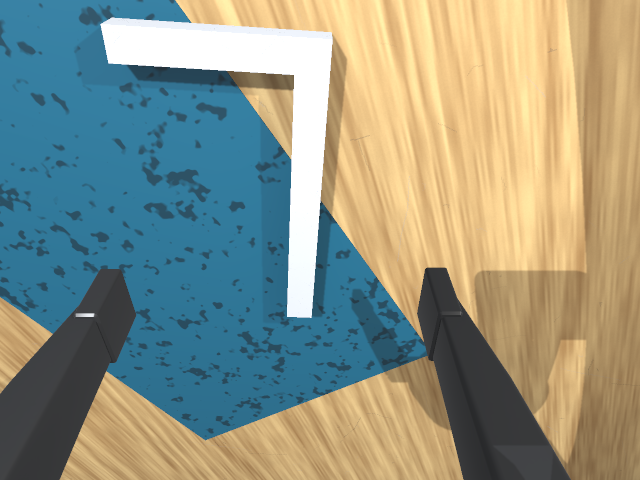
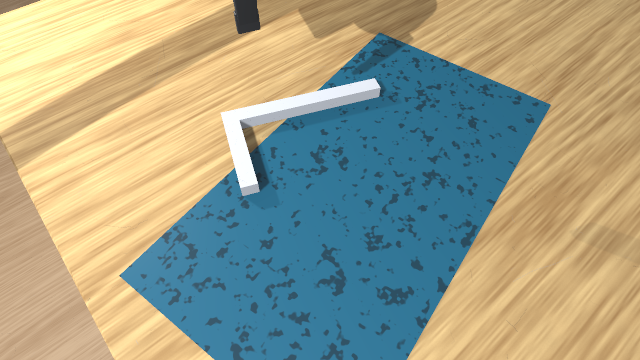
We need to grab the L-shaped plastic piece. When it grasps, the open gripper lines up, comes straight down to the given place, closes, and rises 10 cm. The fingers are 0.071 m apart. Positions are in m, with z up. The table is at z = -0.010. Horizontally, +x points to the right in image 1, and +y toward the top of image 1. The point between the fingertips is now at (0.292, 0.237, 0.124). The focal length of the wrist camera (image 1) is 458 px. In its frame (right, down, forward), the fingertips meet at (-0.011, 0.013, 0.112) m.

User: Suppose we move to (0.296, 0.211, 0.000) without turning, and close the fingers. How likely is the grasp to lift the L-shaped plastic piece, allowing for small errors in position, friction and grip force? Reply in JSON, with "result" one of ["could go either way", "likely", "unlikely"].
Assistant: {"result": "could go either way"}

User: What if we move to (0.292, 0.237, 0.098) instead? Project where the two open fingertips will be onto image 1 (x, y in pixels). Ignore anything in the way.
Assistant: (159, 230) and (403, 229)

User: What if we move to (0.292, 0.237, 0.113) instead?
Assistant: (143, 264) and (412, 263)

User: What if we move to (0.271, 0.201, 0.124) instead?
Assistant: (87, 383) and (332, 381)

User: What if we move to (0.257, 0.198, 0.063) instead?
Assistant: (116, 259) and (293, 259)

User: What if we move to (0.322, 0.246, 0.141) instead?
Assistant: (240, 315) and (590, 313)

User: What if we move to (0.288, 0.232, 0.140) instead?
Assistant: (95, 357) and (415, 355)

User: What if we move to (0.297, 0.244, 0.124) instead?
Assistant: (144, 268) and (447, 267)
